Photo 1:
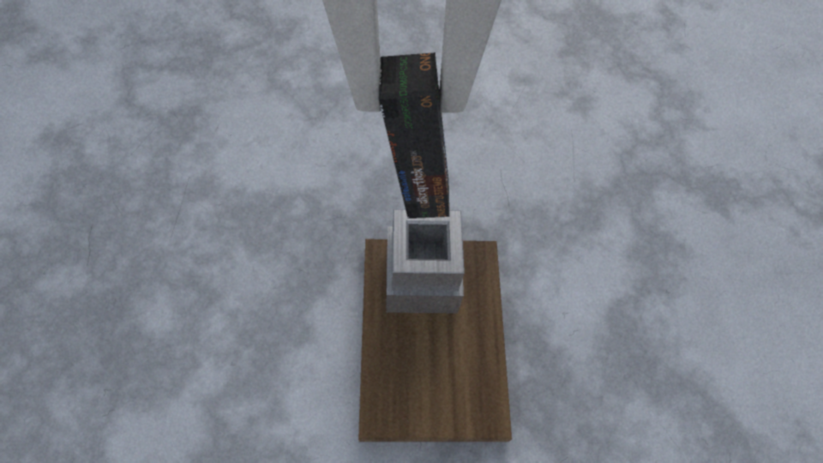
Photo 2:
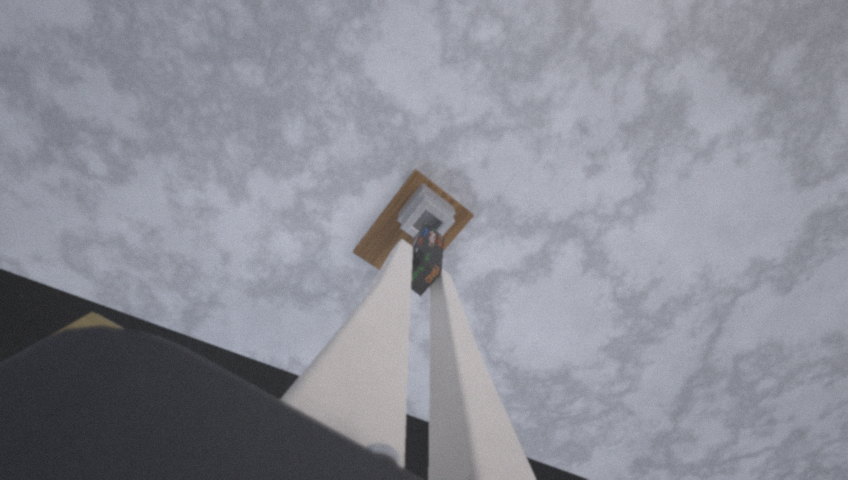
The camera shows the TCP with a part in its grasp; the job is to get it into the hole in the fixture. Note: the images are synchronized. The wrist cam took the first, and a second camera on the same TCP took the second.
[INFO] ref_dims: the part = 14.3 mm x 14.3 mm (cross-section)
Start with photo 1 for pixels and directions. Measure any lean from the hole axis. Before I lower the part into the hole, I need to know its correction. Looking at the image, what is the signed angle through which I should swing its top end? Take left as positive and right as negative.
-9°

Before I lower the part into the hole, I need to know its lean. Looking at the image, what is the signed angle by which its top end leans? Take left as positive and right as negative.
9°

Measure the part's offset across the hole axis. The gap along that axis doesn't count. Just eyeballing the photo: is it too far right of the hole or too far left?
It's too far left.

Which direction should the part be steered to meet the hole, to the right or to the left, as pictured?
It should be steered to the right.
